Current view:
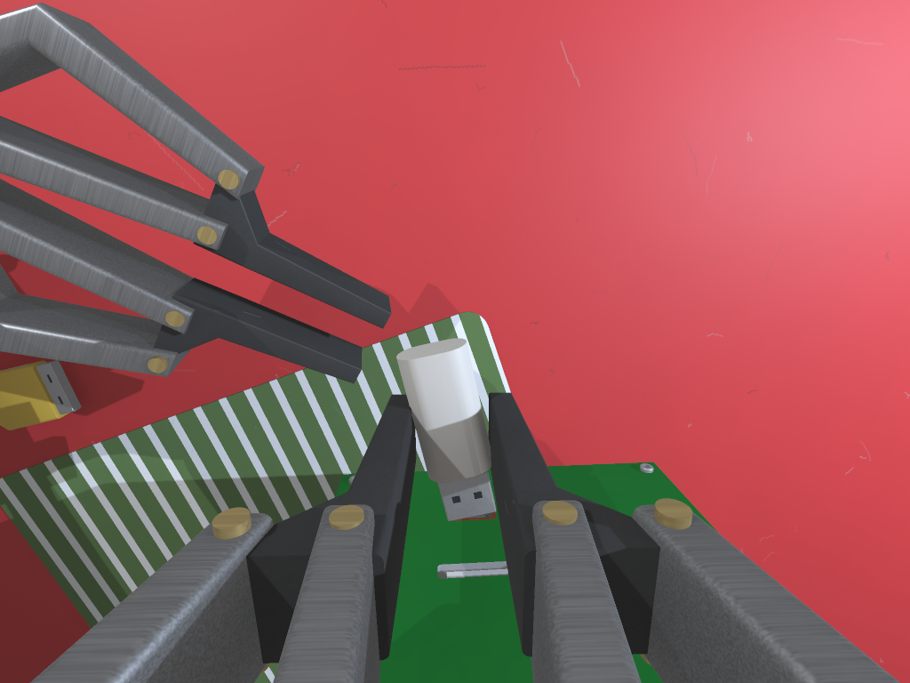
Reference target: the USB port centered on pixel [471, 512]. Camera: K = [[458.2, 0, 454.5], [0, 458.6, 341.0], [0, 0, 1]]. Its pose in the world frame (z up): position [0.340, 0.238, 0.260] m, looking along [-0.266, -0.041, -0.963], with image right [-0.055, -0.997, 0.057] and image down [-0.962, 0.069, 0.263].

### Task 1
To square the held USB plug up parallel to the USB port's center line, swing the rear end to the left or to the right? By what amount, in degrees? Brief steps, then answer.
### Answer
Leading end at (471, 511)
30 mm back along its center line: (444, 401)
If it were straight, that would be at (471, 397)
The difference has a component of 27.1 px to the left
At about 4.38 px/mm, that's 27.1 / 4.38 = 6.2 mm
Its rear end leans asin(6.2 / 30) = 12° that way, so its leading end points to the right
Final answer: right, 12°

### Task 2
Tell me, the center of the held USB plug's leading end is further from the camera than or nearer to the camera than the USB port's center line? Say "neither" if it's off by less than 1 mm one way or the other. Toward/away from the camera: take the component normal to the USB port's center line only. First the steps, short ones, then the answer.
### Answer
Leading end at (471, 511), USB port at (471, 512)
Gap along the axis ≈ 13.2 mm
Pushed straight in, it lands at (471, 556)
Its miss has a component of 43.4 px nearer to the camera
Scale that way ≈ 2.45 px/mm
Offset = 43.4 / 2.45 = 17.7 mm
Final answer: nearer

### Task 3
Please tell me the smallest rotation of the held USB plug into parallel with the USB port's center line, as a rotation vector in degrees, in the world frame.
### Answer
[0, 0, -12]

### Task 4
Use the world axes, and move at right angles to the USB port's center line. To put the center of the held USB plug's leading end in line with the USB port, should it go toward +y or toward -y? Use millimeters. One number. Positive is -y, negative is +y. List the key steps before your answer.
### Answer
Move to the right ≈ -0.1 mm, along [-0.04, -0.99, 0.09]
Move further from the camera ≈ 17.7 mm, along [0.00, -0.09, -1.00]
y: -0.1 × -0.99 + 17.7 × -0.09 = -1.5 mm
Final answer: 1.5

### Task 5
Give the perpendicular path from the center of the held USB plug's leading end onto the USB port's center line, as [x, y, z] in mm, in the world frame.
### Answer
[-0.1, -1.5, -17.6]

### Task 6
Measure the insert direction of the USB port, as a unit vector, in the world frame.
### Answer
[-1.00, 0.04, 0.00]

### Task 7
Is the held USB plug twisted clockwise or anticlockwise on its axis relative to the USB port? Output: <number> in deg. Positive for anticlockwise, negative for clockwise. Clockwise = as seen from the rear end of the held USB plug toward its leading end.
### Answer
-2

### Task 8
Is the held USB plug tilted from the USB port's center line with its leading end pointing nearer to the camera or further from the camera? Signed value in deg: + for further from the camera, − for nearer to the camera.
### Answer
1

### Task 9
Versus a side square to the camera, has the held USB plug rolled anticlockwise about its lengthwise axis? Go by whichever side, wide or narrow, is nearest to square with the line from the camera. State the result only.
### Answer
no

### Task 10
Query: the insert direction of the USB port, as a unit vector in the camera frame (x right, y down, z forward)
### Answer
[0.01, 0.96, 0.26]

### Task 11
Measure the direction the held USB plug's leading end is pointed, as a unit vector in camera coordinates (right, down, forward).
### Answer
[0.22, 0.94, 0.27]
